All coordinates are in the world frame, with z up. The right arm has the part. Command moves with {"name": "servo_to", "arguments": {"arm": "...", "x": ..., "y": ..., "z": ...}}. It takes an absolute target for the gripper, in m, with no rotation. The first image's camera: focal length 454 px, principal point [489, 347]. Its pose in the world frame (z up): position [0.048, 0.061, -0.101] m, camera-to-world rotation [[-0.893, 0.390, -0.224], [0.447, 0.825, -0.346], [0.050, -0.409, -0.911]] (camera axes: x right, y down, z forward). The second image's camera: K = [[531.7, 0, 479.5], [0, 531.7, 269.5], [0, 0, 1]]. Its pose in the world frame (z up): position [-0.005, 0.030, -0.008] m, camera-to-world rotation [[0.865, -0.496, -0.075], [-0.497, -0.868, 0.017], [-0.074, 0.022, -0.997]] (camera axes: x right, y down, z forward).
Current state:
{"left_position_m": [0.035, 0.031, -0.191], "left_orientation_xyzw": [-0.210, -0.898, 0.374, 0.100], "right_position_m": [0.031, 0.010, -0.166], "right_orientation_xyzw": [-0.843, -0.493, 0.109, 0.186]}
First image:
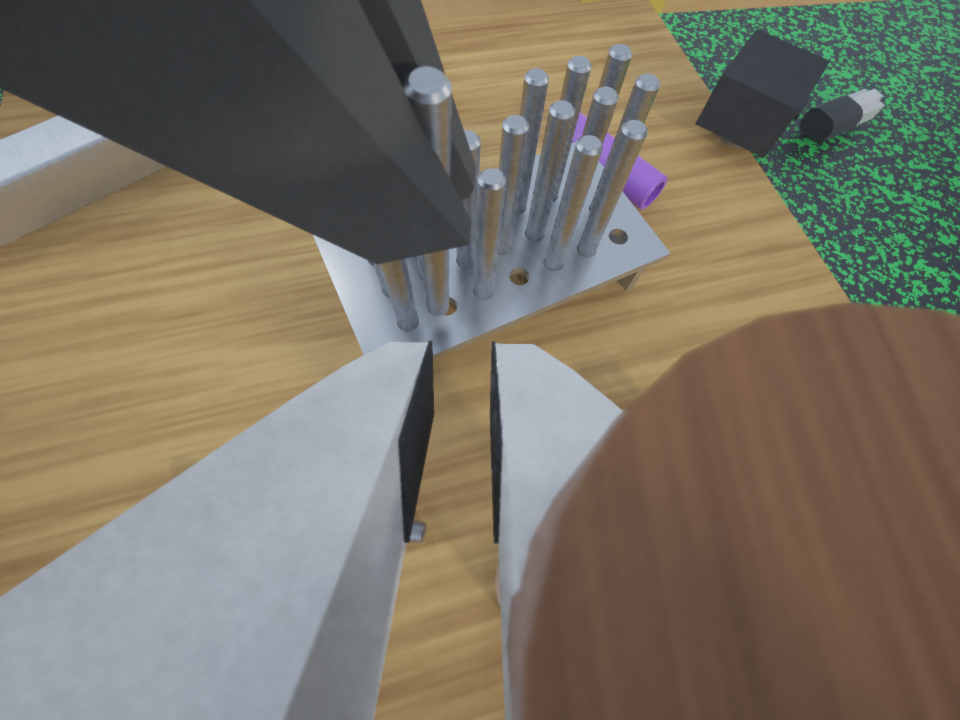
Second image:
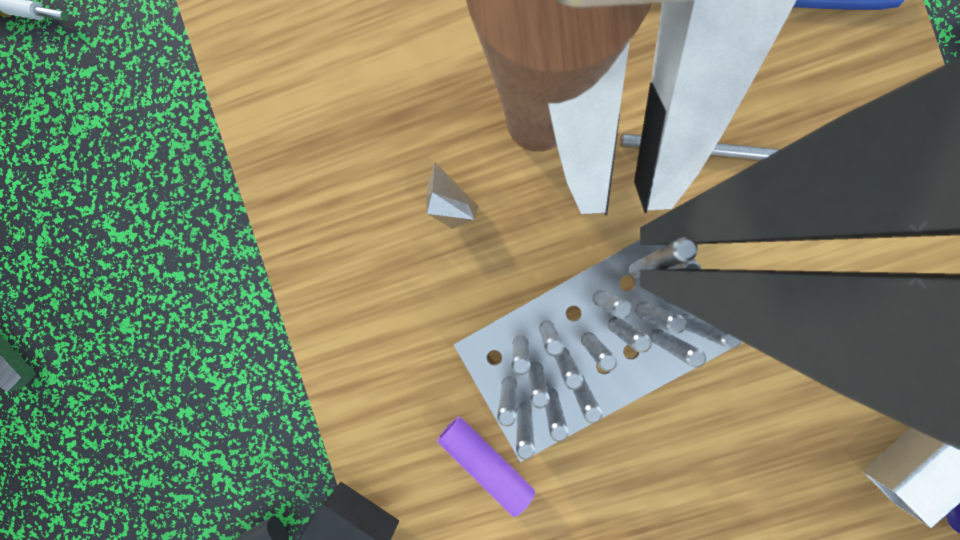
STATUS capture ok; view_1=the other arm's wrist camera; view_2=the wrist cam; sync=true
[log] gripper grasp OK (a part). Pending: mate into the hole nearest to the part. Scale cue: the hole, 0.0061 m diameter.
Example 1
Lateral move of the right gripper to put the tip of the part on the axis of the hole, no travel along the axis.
{"name": "servo_to", "arguments": {"arm": "right", "x": 0.027, "y": 0.006, "z": -0.166}}

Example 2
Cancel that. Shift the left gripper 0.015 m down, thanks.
{"name": "servo_to", "arguments": {"arm": "left", "x": 0.035, "y": 0.031, "z": -0.206}}
